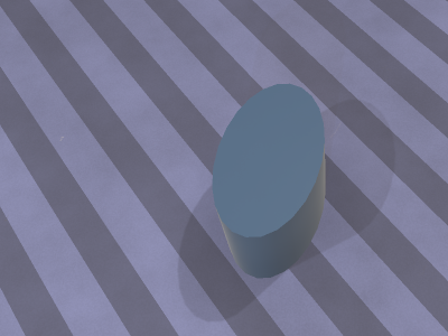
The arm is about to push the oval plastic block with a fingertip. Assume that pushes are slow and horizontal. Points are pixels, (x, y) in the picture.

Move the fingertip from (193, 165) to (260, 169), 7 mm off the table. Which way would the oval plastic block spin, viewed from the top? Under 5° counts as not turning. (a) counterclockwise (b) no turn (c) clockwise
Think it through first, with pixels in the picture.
In the picture, it goes mostly right.
The center of mass is at (273, 180). Projected to the push's height, it's at (276, 195).
The push's line passes above the center of mass.
Pushing right, above the center of mass, turns it clockwise.
Answer: c
